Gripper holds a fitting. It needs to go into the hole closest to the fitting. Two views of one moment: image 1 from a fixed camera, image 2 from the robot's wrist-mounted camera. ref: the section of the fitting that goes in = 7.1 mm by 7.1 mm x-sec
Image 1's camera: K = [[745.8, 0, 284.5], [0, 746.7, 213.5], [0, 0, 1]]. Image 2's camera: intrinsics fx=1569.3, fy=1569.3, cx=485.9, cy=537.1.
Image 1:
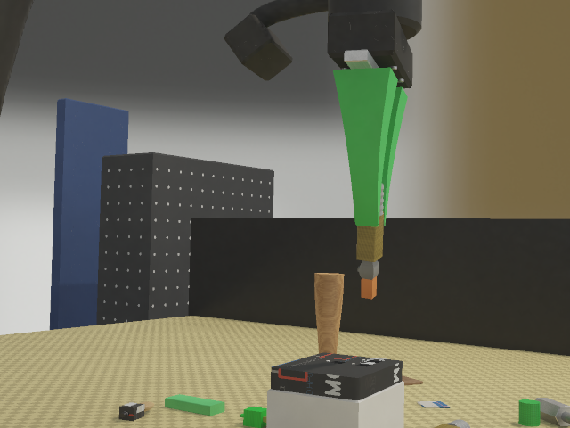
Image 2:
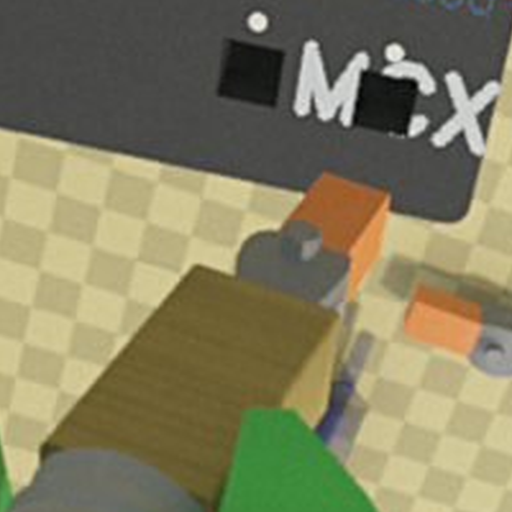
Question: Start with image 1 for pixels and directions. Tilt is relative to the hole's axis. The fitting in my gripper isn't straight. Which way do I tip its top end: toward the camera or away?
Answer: Away from the camera.
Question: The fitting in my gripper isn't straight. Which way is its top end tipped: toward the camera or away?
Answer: Toward the camera.
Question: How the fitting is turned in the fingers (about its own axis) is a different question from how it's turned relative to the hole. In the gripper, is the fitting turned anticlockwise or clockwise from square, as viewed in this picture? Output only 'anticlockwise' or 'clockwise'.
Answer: clockwise
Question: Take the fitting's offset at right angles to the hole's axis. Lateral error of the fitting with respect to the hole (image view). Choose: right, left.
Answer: Left
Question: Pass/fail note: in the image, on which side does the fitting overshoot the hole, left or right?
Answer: Left
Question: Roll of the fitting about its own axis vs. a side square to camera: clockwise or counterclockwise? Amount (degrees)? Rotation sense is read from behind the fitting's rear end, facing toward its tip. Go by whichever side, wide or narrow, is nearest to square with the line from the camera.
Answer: Can't tell exactly from this view: probably between 40.0° clockwise and 1.0° clockwise. A closer look or another angle would help.
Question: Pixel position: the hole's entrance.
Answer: [374, 361]
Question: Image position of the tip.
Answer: [368, 296]
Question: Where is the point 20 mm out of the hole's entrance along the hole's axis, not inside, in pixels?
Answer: [374, 328]
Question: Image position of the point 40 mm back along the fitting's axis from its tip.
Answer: [370, 233]
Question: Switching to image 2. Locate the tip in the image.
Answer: [352, 212]
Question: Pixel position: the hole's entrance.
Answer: [384, 103]
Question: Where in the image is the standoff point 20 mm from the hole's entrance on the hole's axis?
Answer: [375, 171]
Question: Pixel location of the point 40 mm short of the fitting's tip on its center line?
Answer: [188, 437]
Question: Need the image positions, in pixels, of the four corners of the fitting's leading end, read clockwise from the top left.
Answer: [324, 170], [391, 192], [380, 252], [315, 231]
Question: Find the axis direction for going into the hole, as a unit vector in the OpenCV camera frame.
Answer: [0.00, -0.60, 0.80]
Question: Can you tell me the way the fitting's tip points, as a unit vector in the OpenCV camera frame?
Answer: [0.28, -0.62, 0.74]
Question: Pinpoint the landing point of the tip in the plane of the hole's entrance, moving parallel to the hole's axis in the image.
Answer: [374, 72]
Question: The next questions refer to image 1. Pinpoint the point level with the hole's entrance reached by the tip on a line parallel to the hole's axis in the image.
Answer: [367, 361]
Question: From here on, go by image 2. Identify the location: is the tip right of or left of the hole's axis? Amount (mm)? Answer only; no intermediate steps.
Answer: left, 1.7 mm
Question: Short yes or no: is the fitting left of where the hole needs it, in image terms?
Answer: Yes
